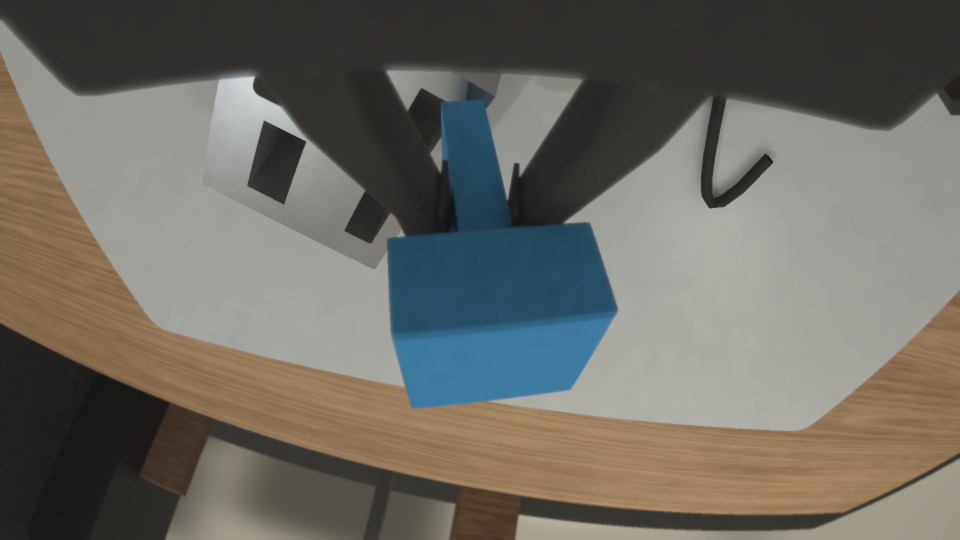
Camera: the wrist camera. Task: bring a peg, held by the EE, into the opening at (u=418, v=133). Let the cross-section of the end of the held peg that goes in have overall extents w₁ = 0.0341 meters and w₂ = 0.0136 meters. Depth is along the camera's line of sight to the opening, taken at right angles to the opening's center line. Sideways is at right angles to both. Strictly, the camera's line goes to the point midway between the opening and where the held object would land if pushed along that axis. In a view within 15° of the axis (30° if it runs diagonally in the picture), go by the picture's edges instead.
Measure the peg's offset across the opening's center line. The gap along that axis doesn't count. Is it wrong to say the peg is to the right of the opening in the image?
No
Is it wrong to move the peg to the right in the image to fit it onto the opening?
Yes
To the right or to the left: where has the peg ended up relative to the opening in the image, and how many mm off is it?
To the right, 15 mm
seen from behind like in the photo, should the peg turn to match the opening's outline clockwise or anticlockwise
clockwise
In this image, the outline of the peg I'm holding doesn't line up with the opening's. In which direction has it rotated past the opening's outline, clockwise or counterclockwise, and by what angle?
Counterclockwise, 28°.
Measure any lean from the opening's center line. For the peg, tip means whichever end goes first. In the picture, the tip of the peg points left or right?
left
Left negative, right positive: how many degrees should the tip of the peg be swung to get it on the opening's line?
18°
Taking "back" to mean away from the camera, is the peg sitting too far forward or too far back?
too far forward
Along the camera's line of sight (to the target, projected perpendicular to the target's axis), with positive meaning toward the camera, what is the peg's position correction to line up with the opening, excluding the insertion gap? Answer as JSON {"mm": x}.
{"mm": -9}
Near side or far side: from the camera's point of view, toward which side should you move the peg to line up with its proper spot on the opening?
Far side
